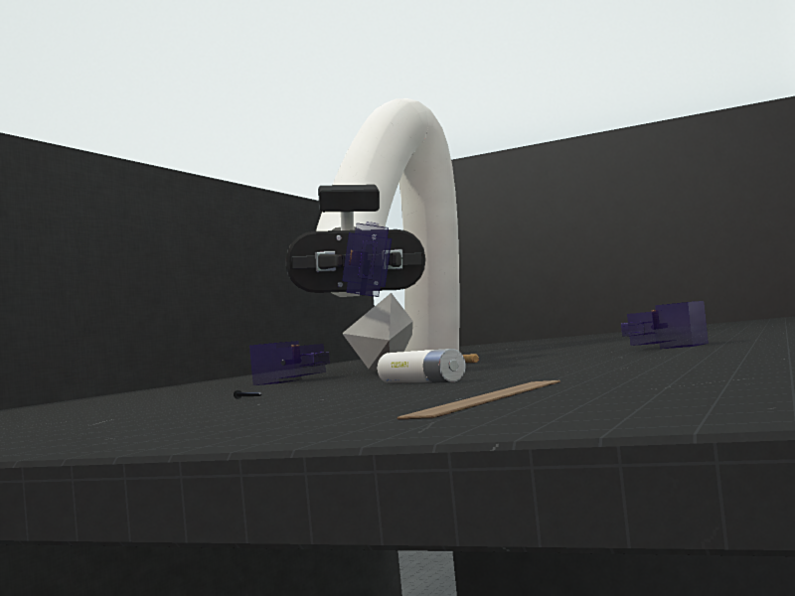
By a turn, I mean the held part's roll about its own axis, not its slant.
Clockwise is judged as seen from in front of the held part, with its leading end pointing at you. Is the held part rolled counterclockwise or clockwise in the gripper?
clockwise
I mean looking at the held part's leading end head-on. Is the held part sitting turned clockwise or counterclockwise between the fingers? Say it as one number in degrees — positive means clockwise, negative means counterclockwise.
10
